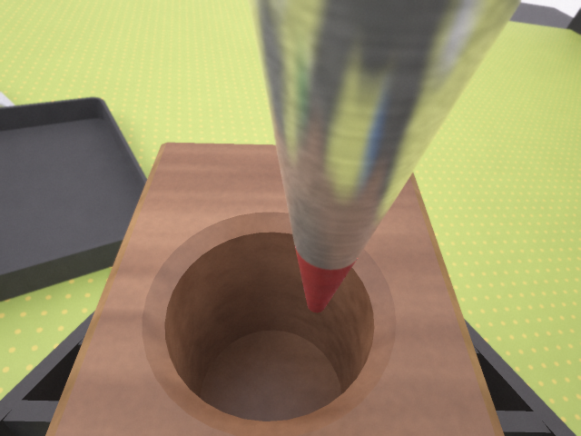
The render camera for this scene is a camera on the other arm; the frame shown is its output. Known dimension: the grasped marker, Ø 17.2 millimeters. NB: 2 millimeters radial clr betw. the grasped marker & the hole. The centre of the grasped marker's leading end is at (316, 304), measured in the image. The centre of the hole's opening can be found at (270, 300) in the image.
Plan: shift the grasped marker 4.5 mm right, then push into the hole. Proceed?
No. That move goes the wrong way. Tilt the grasped marker's rear end 2° to the far side, pivoting on its leading end. Shift the grasped marker 4.5 mm left. Then guide it straight in.
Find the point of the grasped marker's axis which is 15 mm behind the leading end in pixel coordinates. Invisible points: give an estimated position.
(337, 190)
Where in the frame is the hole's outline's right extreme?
(377, 308)
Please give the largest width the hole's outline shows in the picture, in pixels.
216
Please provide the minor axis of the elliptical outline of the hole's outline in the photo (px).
190
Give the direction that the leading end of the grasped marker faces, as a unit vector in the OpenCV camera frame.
[-0.03, 0.67, 0.74]
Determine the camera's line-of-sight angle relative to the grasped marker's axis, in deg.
30
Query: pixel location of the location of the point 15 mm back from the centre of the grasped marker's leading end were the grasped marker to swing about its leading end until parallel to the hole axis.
(334, 184)
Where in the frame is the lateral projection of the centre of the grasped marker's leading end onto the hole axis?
(270, 291)
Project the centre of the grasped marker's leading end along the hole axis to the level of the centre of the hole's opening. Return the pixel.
(315, 312)
